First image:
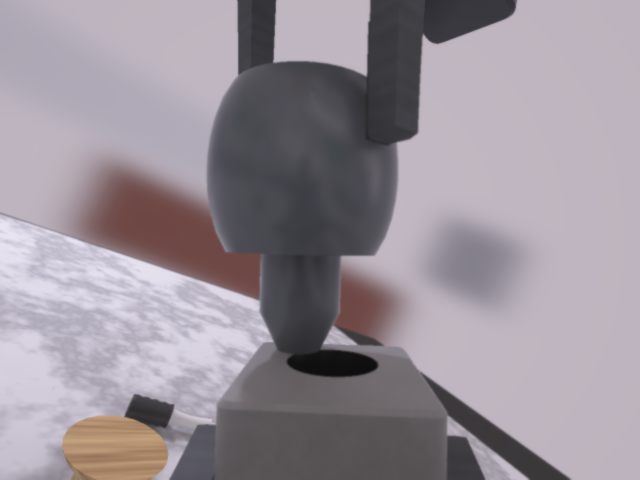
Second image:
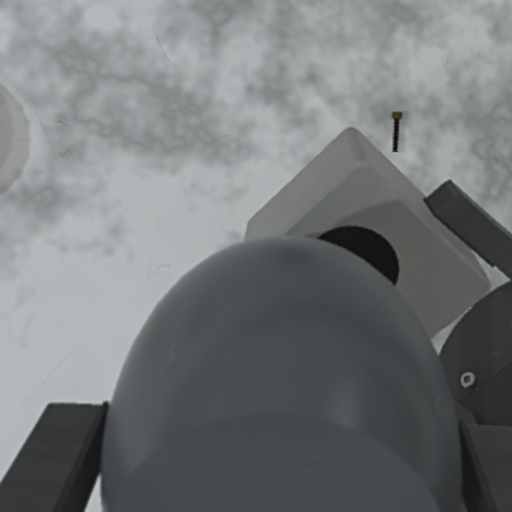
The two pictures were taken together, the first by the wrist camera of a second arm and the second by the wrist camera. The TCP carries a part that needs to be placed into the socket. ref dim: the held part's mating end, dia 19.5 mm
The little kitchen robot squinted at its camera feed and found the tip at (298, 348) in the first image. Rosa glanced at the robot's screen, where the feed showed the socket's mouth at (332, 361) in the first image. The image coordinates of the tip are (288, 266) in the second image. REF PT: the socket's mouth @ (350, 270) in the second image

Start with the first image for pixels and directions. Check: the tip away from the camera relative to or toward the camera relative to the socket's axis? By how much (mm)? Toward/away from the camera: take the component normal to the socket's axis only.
Away, 9.8 mm
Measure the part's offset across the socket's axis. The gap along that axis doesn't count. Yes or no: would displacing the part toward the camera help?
Yes
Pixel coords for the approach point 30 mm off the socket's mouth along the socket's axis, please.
(336, 223)
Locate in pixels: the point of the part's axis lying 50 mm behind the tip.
(304, 143)
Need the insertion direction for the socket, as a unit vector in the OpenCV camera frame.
[-0.03, 1.00, -0.02]
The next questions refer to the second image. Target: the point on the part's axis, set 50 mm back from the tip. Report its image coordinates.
(280, 463)
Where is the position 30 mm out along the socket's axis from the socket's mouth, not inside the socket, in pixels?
(365, 365)
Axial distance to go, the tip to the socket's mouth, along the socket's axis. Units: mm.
0.2 mm
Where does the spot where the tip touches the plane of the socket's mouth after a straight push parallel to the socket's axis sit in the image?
(288, 266)
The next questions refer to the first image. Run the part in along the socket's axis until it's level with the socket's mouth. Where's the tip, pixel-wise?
(298, 348)
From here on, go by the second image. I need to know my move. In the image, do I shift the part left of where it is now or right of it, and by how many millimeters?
Right of it, 12.4 mm
